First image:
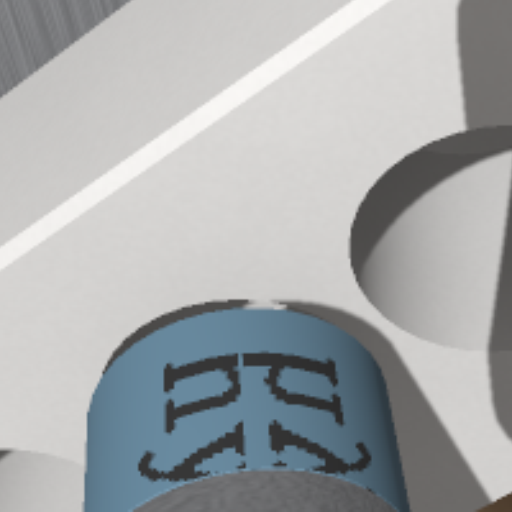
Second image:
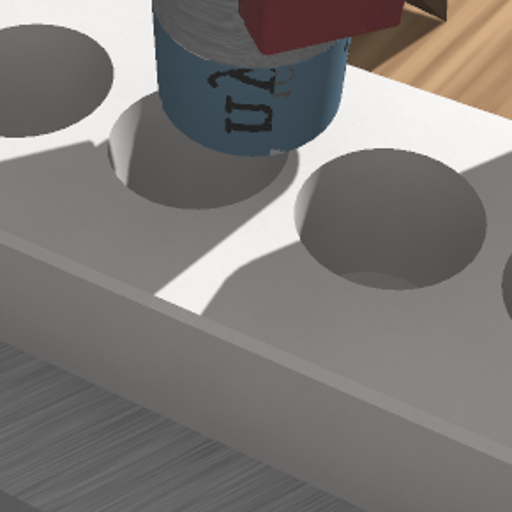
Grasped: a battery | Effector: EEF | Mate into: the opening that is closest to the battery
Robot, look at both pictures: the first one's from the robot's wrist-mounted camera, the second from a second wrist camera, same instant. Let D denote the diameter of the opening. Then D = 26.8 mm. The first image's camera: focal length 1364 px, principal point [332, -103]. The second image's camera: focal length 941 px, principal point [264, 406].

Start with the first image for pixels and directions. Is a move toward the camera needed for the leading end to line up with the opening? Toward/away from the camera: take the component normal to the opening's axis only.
No
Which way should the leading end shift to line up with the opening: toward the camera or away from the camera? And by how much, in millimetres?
Away, 8.0 mm
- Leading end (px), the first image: [239, 412]
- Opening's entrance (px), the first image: [241, 401]
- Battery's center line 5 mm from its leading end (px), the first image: [242, 461]
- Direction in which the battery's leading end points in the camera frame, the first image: [-0.12, -0.50, 0.86]
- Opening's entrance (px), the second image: [198, 143]
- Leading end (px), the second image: [250, 87]
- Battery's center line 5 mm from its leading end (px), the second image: [251, 60]
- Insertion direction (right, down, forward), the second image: [-0.01, 0.54, 0.84]
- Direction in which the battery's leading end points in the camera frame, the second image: [-0.05, 0.45, 0.89]
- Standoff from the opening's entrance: 7.8 mm
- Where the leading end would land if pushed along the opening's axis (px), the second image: [250, 131]
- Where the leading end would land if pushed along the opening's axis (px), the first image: [242, 342]
